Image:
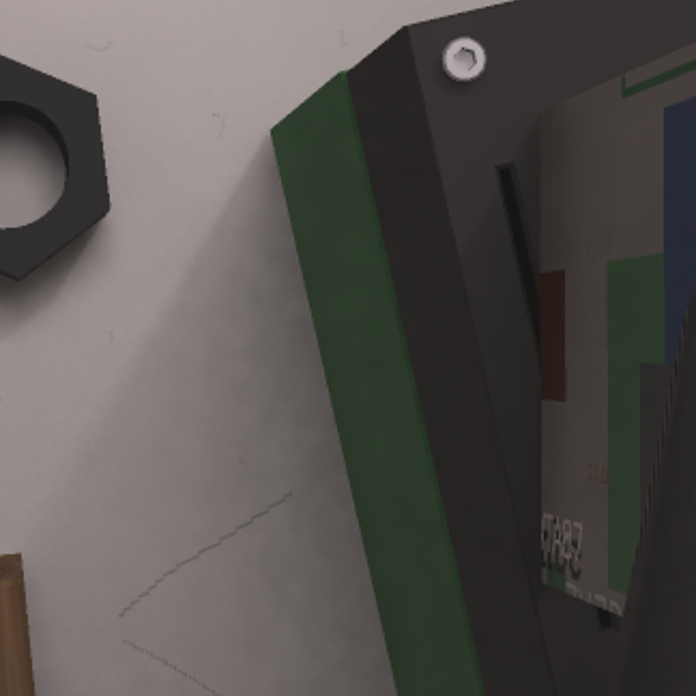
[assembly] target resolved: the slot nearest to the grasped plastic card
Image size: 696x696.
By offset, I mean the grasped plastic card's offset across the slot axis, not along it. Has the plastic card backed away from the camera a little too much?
No
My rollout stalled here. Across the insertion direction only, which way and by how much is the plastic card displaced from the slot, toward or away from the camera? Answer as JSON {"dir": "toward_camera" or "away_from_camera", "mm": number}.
{"dir": "toward_camera", "mm": 1.8}
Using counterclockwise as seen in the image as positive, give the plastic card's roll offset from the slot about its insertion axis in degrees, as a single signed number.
-12
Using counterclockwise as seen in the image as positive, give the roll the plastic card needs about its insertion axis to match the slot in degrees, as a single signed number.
12
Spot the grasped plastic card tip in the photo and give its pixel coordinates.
[544, 347]
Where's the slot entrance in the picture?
[557, 399]
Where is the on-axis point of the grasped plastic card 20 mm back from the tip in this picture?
[601, 347]
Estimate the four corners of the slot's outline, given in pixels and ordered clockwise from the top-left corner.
[501, 178], [512, 176], [611, 619], [600, 622]
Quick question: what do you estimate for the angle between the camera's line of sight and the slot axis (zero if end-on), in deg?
17
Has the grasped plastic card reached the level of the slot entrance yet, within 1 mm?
Yes
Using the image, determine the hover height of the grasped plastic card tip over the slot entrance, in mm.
0.2
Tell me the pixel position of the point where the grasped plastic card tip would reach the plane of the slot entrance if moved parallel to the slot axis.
[543, 347]
